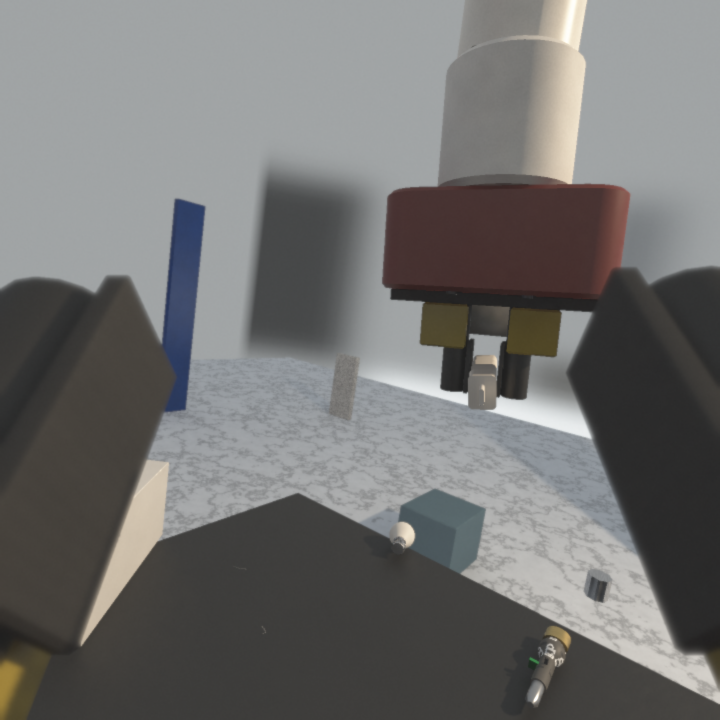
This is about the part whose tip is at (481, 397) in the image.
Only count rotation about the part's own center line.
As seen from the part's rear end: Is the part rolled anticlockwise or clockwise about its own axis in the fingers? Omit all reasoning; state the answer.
Clockwise

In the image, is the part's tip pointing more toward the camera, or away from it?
Toward
